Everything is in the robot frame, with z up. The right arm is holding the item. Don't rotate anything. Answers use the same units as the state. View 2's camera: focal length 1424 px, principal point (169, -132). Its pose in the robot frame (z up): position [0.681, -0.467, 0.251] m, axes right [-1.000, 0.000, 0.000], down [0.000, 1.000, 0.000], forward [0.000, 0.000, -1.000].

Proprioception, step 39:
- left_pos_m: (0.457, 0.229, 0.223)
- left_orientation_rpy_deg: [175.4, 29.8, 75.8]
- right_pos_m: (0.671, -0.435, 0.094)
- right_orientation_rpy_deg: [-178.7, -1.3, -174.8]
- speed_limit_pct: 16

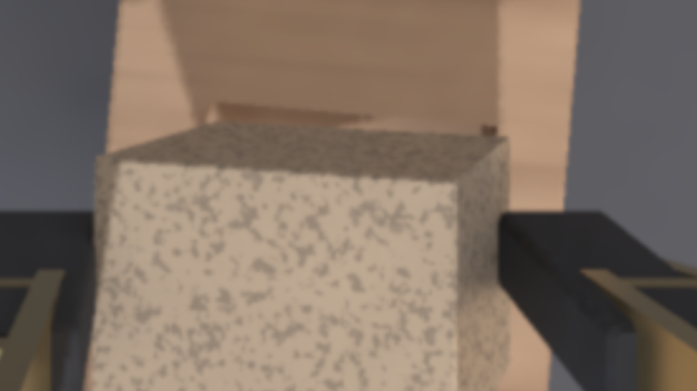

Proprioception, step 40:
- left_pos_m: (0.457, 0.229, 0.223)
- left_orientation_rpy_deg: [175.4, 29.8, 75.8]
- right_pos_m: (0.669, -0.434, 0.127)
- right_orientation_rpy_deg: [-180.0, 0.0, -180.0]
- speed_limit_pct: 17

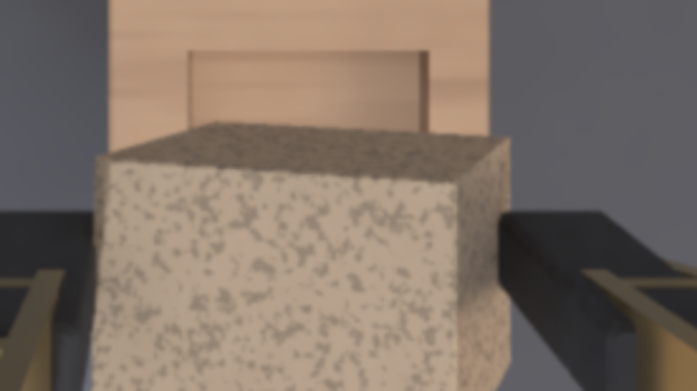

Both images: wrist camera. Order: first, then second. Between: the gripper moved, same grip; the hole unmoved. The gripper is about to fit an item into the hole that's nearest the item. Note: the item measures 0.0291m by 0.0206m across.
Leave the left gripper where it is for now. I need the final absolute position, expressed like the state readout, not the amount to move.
(0.457, 0.229, 0.223)
